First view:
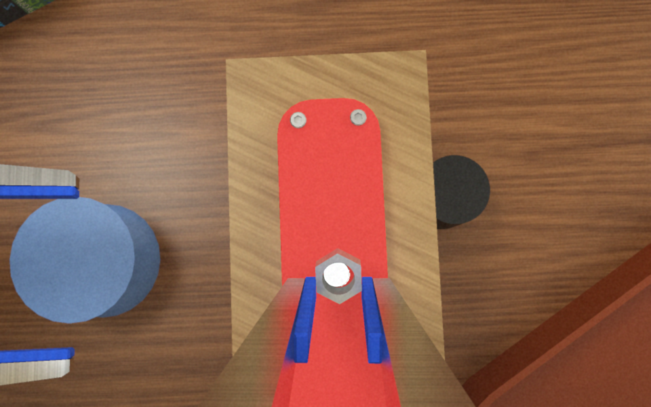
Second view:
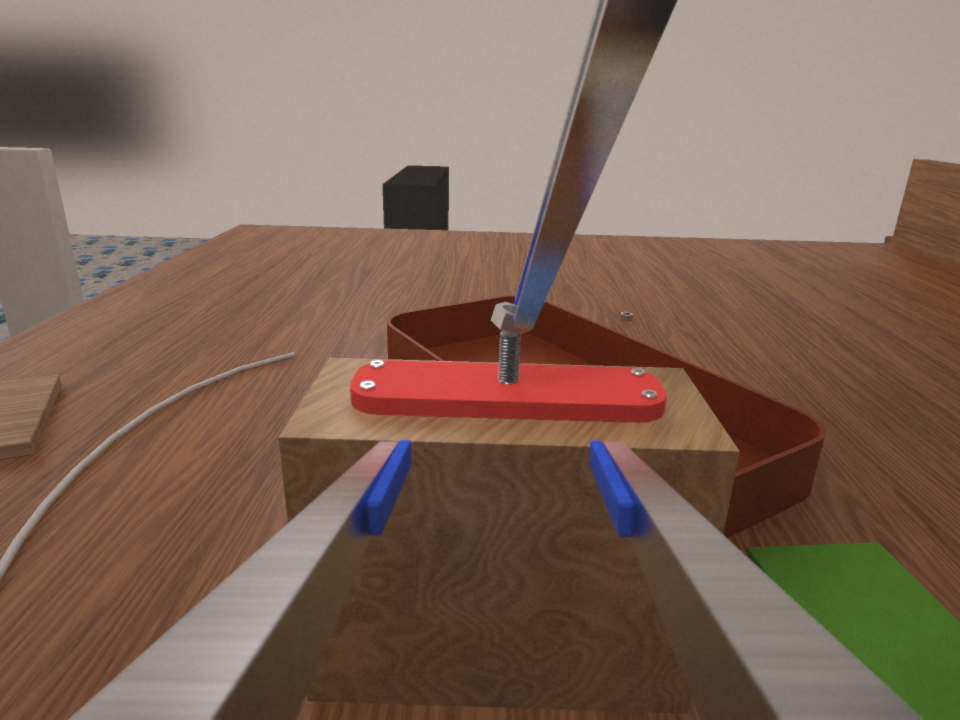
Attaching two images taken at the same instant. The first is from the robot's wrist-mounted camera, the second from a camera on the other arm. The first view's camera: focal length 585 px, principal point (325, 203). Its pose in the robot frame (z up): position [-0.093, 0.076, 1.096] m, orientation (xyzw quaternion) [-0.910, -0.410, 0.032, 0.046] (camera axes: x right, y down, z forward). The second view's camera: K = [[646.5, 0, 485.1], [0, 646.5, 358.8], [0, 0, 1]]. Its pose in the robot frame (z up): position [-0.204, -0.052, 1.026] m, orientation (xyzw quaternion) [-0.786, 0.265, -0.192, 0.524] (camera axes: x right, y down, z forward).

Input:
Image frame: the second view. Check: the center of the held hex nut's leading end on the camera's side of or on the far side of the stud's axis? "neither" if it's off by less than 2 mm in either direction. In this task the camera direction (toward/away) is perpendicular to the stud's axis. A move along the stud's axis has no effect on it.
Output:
neither

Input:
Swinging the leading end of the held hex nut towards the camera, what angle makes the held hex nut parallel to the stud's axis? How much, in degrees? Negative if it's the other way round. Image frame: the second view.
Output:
1

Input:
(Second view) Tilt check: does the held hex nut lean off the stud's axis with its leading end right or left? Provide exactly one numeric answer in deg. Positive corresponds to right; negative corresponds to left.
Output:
-16
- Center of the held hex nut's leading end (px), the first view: (338, 272)
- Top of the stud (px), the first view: (336, 273)
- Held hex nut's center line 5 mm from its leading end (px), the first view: (338, 278)
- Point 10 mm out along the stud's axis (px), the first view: (336, 274)
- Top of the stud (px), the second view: (510, 332)
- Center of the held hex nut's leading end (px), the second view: (509, 326)
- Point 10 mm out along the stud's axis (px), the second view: (511, 298)
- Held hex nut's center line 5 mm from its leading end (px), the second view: (515, 310)
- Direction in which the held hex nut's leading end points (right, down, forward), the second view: [-0.30, 0.88, 0.38]
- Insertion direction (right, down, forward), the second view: [-0.03, 0.93, 0.38]
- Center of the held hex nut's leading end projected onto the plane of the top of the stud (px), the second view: (509, 332)
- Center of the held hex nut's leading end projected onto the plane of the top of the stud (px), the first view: (338, 272)

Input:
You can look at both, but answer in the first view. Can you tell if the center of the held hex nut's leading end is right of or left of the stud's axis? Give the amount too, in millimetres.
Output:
Right, 0.5 mm
